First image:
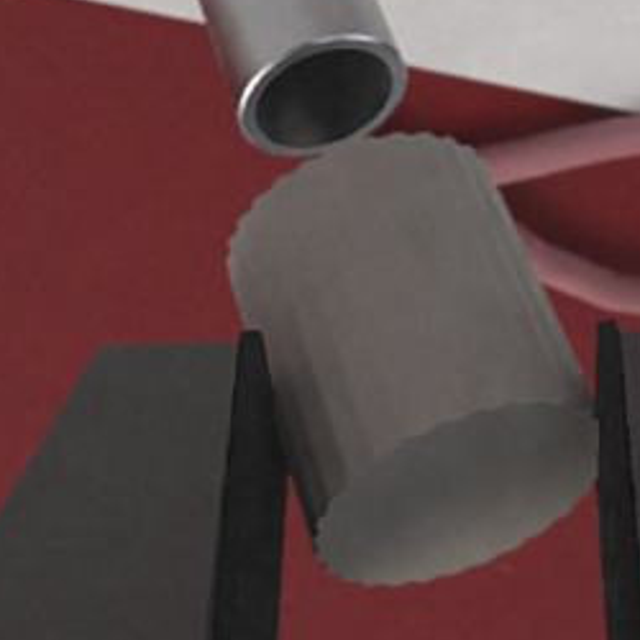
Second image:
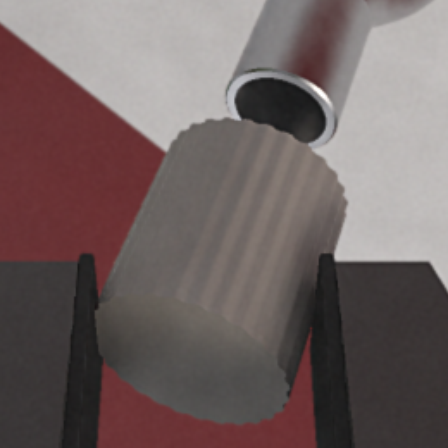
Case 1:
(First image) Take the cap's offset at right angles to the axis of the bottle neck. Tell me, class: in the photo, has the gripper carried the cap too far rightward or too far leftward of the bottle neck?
It has carried it too far leftward.
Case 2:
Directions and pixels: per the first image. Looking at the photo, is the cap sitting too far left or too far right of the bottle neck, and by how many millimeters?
Too far left, 1 mm
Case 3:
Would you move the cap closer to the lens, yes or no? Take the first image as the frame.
Yes
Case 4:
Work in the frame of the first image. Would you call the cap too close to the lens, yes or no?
No
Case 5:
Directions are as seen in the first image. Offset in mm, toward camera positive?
-1 mm
